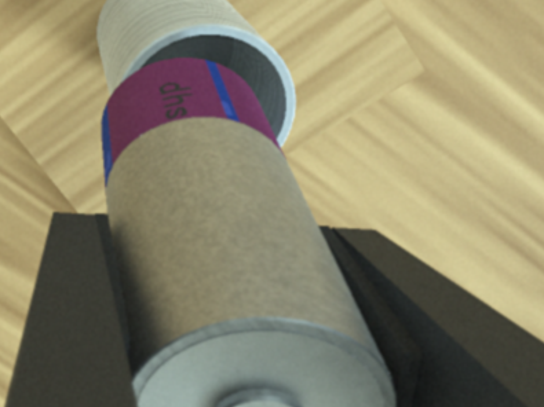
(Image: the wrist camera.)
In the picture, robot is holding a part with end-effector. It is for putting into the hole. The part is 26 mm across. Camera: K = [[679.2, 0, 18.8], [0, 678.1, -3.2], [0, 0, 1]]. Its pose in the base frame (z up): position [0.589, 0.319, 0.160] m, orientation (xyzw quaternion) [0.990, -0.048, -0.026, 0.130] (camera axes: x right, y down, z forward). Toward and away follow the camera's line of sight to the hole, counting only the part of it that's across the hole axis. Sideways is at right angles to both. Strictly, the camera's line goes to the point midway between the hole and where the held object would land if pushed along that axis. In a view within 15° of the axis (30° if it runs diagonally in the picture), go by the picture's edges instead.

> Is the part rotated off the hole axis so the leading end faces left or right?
Right

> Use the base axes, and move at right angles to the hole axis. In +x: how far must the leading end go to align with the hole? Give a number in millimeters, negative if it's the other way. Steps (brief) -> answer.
Move right ≈ 4.9 mm, along [0.93, 0.36, 0.00]
Move away from the camera ≈ 0.5 mm, along [0.36, -0.93, 0.00]
x: 4.9 × 0.93 + 0.5 × 0.36 = 4.7 mm
=> +4.7

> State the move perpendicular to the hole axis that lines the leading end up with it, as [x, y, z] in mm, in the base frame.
[4.8, 1.3, 0.0]

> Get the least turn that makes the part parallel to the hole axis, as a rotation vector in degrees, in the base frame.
[-8, 2, 0]

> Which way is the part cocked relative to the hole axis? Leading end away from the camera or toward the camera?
Toward

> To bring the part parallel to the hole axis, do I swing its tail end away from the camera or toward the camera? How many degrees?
Toward, 7 degrees

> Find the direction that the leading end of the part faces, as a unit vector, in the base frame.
[0.04, 0.14, -0.99]

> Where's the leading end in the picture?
[180, 126]

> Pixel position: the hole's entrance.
[205, 109]

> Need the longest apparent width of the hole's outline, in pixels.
163 px

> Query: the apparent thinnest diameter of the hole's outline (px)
145 px

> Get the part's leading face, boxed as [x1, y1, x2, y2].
[100, 56, 260, 189]

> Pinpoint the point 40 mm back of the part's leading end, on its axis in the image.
[234, 331]

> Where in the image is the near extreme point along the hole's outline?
[172, 42]

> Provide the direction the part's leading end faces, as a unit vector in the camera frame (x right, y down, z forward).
[0.07, -0.39, 0.92]

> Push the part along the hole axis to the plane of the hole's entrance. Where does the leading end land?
[176, 119]
